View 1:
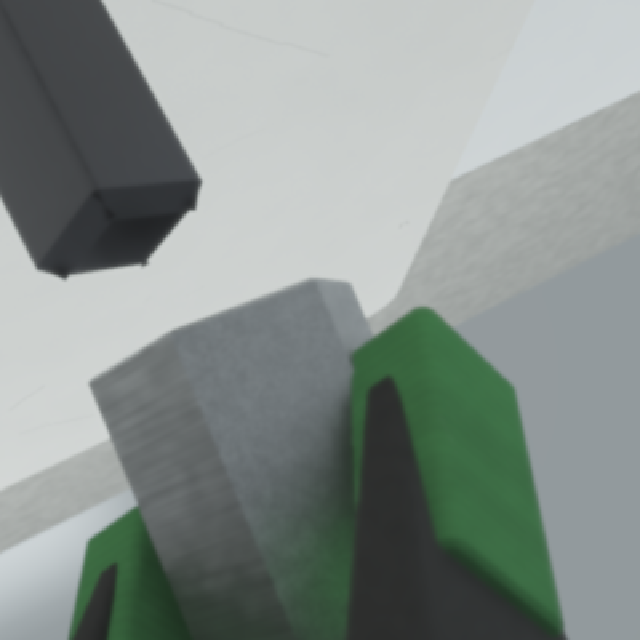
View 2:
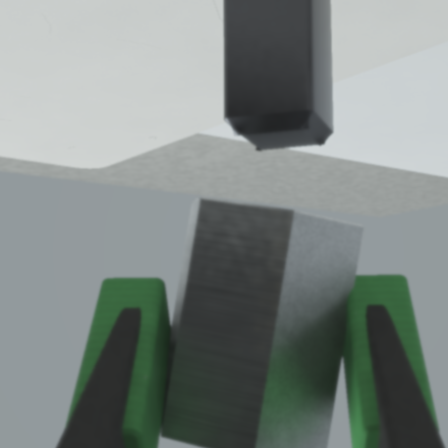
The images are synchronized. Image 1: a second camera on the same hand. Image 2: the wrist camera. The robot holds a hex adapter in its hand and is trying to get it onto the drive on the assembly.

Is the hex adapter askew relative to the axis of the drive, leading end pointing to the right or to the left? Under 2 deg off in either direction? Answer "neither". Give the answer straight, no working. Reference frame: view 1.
right
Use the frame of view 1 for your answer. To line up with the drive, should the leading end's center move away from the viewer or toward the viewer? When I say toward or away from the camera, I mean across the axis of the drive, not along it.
toward
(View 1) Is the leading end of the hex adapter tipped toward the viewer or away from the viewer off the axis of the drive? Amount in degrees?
11 deg toward
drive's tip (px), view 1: (129, 243)
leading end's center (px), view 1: (222, 328)
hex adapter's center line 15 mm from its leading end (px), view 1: (282, 472)
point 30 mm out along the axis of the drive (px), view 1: (283, 534)
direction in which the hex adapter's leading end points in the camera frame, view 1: [-0.39, -0.92, 0.05]
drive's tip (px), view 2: (280, 140)
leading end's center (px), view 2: (274, 211)
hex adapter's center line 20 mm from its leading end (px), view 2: (253, 342)
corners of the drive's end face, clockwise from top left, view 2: (232, 134), (307, 127), (326, 146), (257, 152)
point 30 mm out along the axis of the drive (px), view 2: (283, 357)
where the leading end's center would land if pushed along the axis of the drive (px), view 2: (274, 156)
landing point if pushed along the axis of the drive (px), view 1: (183, 255)
